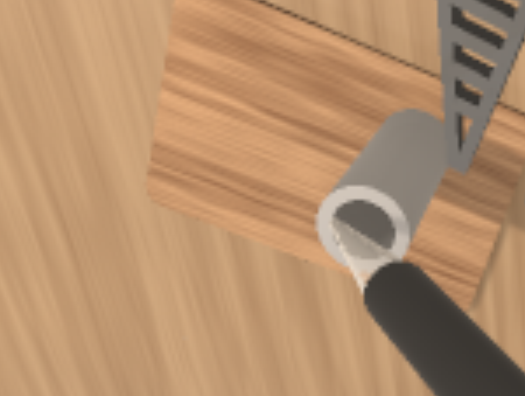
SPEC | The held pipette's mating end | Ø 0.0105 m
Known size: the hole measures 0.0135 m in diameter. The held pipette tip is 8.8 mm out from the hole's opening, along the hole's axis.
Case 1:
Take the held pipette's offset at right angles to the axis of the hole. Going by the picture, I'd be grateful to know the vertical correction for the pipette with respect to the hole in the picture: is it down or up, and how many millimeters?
Down, 5.2 mm

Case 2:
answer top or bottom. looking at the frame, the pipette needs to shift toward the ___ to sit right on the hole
bottom

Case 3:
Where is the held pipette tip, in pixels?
(334, 222)

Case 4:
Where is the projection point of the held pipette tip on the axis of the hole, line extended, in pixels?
(353, 246)

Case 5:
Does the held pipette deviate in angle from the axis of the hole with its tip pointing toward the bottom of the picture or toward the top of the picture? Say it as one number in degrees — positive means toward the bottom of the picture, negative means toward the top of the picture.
0

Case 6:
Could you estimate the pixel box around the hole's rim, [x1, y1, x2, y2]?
[331, 199, 395, 259]

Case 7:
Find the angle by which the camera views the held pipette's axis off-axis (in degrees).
24°

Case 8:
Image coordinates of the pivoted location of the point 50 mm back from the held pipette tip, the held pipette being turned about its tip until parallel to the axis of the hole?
(249, 343)

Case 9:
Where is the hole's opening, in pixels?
(363, 230)

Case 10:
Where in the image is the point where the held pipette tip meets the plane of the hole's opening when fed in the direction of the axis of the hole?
(345, 207)

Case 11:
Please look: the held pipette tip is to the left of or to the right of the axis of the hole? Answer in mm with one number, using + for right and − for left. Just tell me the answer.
-3.0

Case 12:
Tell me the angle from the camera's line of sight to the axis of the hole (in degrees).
27°

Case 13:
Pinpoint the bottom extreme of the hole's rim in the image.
(368, 259)

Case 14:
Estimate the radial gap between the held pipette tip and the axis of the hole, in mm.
6.0 mm
